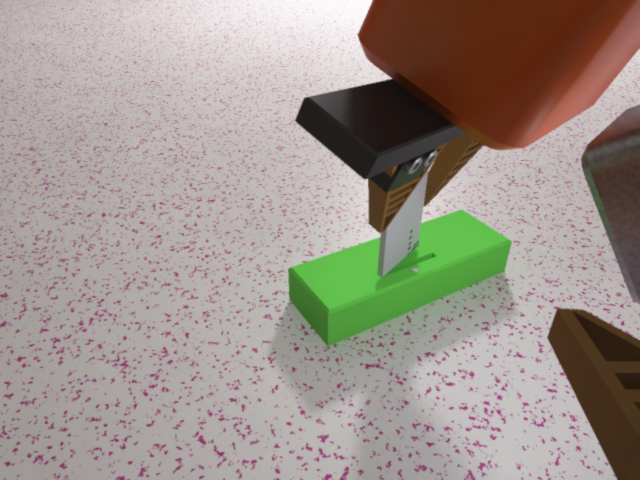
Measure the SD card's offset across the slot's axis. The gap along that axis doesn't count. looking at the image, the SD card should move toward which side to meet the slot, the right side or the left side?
the right side
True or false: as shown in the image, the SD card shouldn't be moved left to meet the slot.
True
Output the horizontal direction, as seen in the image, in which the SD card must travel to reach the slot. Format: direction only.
right
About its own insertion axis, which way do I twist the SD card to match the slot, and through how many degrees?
Clockwise, through 21 degrees.
